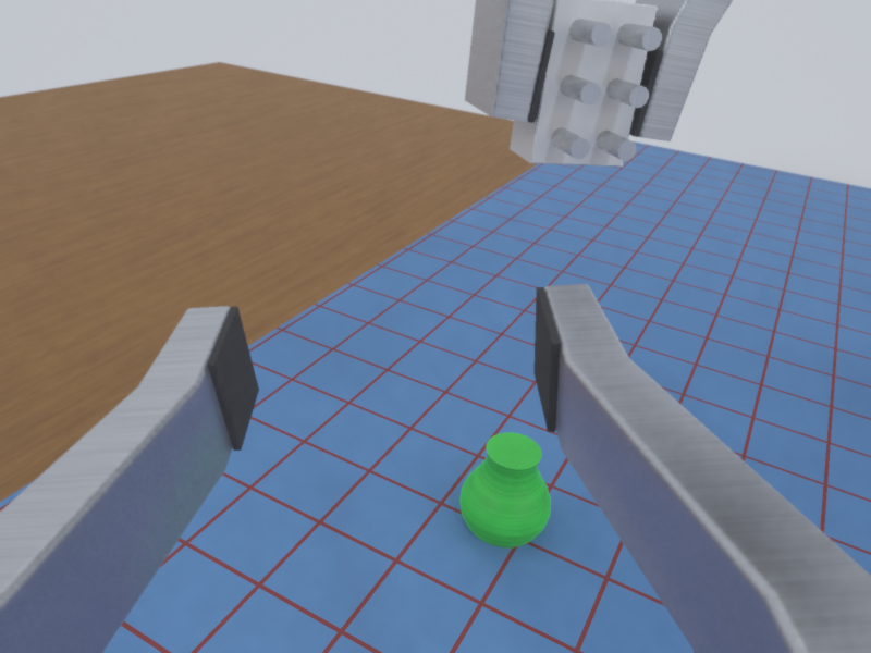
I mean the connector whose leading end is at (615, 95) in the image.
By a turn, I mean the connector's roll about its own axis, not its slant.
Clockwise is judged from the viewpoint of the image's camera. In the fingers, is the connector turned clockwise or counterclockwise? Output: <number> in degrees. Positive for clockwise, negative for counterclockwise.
-4

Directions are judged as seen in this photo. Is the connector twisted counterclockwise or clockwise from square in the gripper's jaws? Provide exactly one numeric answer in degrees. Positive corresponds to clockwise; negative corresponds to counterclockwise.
-4
